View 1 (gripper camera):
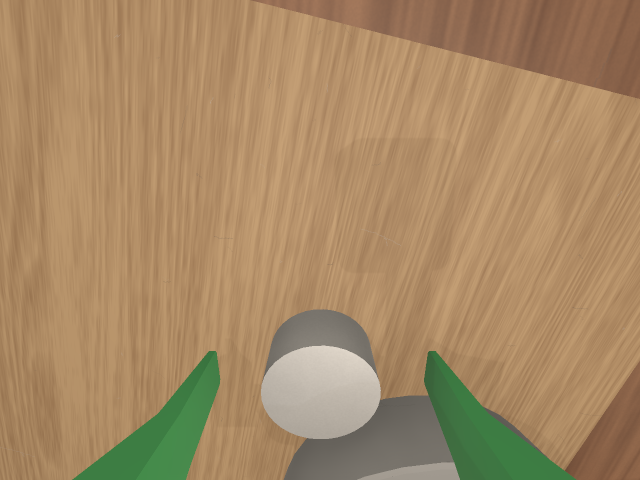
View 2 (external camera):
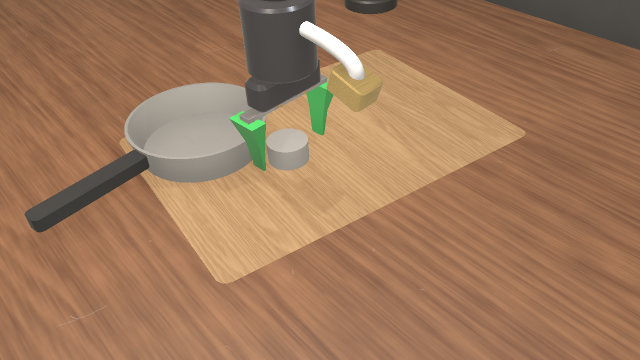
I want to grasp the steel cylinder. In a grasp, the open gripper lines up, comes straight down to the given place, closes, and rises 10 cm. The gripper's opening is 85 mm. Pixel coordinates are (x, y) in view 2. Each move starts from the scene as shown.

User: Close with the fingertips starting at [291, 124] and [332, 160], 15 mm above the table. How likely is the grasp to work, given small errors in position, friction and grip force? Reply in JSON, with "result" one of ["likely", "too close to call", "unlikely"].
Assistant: {"result": "unlikely"}

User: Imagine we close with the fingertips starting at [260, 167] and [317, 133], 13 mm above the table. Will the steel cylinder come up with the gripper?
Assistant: Yes.

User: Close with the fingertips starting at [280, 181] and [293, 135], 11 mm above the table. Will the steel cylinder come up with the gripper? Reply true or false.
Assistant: true

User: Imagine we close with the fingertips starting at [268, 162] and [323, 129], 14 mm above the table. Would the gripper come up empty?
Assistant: No

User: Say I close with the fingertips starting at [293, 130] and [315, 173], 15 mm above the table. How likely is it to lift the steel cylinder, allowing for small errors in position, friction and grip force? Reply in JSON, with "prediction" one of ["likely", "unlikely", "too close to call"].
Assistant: {"prediction": "too close to call"}

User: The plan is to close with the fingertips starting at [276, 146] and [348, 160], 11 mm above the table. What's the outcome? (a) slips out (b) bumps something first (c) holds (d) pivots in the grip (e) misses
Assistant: b
